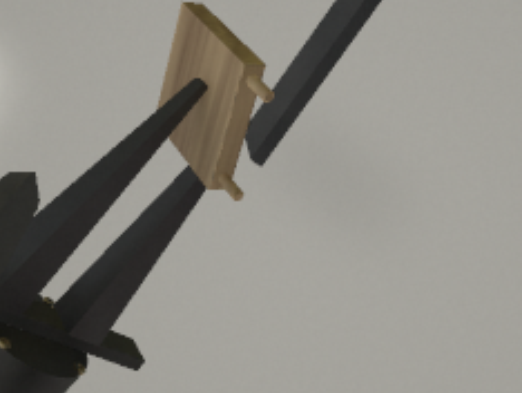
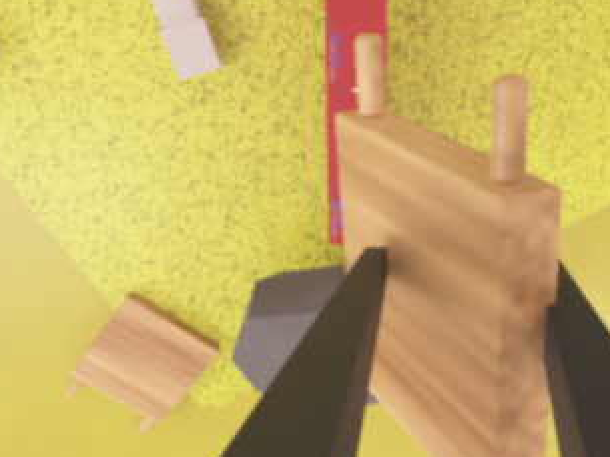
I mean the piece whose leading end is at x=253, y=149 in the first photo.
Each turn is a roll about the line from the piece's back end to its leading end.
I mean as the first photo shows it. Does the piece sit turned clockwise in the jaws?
No
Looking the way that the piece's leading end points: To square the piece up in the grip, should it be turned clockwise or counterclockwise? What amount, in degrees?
32 degrees counterclockwise
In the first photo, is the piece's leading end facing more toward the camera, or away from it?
Toward
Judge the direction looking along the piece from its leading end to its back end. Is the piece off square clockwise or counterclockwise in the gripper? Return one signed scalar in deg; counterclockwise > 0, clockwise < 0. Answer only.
+32
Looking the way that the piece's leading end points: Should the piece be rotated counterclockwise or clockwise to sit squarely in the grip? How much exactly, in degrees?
32 degrees counterclockwise
